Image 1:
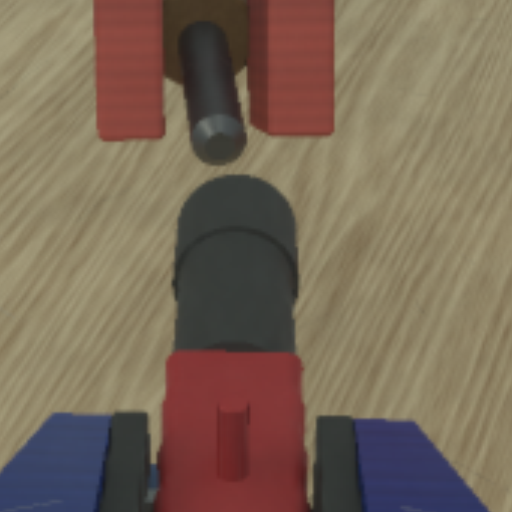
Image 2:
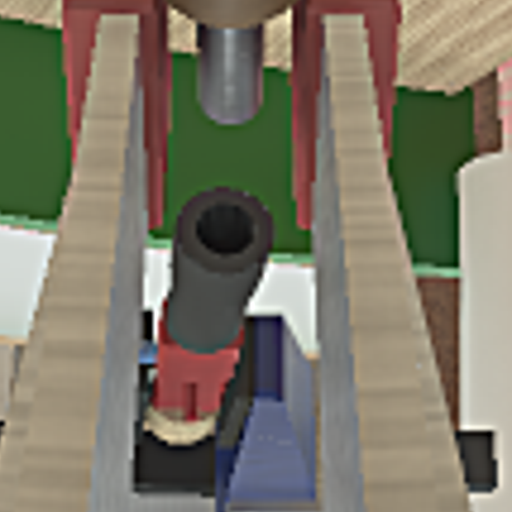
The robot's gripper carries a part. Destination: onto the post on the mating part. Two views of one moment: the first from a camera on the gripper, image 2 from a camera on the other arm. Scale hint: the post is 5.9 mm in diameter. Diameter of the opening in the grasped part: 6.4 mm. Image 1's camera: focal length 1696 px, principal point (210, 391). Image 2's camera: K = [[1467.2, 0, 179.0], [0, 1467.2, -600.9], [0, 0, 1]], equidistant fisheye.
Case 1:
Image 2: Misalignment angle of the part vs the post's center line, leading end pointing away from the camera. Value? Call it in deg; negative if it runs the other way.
5

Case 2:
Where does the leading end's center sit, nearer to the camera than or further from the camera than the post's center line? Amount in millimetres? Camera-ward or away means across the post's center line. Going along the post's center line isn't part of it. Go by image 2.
Nearer, 4.3 mm

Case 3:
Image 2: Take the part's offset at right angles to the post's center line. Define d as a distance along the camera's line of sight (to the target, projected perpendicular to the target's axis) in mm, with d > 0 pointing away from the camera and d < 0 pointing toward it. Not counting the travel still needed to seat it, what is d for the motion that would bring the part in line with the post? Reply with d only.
4.3

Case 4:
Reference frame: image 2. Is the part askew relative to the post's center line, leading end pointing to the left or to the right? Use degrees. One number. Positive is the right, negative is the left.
5

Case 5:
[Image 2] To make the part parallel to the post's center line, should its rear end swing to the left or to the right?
Right

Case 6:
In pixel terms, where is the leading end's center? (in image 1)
(236, 228)

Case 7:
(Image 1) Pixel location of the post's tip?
(219, 146)

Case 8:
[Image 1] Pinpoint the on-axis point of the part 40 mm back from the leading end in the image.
(232, 464)

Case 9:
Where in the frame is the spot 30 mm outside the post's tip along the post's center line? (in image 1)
(245, 297)

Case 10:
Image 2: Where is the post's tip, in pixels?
(230, 102)

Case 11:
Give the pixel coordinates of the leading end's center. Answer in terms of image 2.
(225, 229)

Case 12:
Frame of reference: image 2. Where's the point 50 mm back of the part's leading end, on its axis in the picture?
(190, 370)

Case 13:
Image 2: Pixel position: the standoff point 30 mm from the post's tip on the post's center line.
(230, 207)

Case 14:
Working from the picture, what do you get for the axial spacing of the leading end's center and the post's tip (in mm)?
25.2 mm

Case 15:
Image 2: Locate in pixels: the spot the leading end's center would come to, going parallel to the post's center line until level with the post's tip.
(225, 143)

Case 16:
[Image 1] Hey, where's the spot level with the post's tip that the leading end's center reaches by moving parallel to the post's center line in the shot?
(216, 108)
